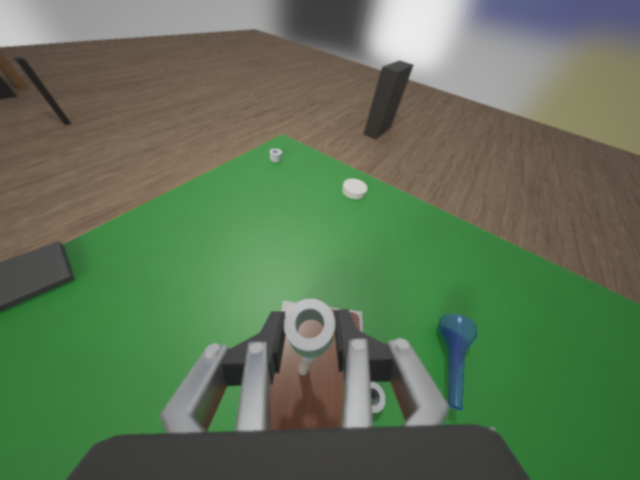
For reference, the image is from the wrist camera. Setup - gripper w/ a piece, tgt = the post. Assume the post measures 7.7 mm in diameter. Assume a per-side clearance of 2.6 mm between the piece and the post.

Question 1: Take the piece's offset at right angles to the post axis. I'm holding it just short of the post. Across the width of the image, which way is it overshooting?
To the left.
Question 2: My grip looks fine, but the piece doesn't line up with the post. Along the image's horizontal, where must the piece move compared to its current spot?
To the right of it.
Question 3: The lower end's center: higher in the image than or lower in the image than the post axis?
higher
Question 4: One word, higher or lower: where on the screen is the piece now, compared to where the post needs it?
higher
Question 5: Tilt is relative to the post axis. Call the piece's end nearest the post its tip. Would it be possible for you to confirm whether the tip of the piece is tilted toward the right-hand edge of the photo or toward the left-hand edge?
It is tilted toward the right-hand edge.
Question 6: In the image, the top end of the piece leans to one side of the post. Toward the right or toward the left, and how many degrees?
Toward the left, 8°
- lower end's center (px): [311, 333]
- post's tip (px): [309, 354]
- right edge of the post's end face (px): [316, 354]
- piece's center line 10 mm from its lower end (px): [310, 326]
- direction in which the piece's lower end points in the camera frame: [0.01, 0.62, 0.78]
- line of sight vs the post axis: 12°
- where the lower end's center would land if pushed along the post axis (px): [306, 345]
